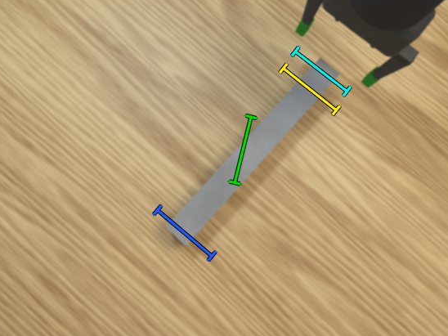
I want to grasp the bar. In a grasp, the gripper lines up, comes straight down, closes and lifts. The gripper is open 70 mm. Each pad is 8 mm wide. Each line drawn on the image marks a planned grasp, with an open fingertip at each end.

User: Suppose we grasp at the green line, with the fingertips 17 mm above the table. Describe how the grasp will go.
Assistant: A finger hits the bar on the way in.
